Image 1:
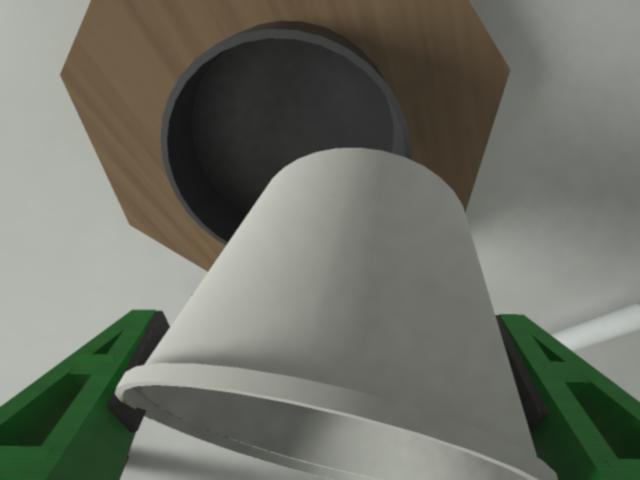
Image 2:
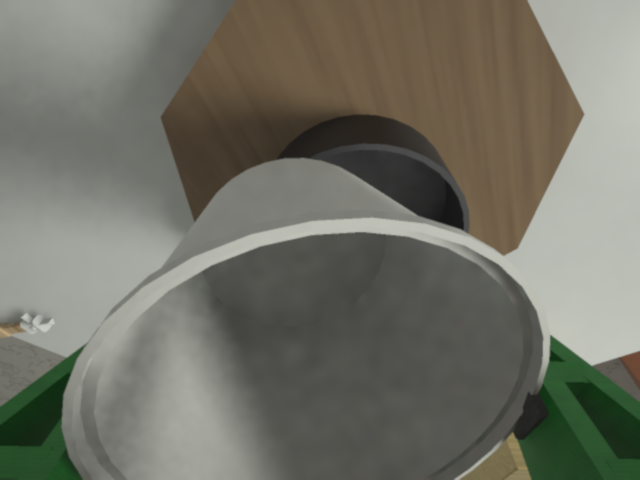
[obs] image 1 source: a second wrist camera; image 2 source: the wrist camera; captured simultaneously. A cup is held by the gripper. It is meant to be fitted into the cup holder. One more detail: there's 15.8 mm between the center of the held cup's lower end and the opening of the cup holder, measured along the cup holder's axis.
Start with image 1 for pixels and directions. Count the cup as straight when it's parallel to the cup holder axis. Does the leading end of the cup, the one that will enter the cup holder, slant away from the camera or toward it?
toward
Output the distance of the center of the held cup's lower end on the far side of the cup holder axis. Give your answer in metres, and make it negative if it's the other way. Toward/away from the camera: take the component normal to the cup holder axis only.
+0.0090
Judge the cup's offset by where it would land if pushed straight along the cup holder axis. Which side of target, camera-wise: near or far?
Far.
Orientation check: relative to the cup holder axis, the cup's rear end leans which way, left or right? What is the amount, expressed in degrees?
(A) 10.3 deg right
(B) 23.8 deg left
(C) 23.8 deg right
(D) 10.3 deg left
D
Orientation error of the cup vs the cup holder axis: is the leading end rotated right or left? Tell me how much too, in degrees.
Right, 10.3 deg
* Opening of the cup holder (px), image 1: [287, 174]
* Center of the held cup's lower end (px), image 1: [357, 235]
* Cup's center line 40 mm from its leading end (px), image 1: [329, 395]
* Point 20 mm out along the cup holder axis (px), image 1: [278, 213]
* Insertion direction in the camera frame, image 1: [0.02, -0.62, 0.79]
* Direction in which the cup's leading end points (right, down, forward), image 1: [0.20, -0.74, 0.64]
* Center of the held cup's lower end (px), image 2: [296, 253]
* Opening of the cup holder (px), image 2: [360, 244]
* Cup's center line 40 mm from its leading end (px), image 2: [320, 372]
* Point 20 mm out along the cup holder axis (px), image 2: [365, 289]
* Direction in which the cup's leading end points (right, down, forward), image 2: [-0.16, -0.47, 0.87]
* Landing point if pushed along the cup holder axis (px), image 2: [300, 220]
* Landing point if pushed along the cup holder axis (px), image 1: [353, 203]
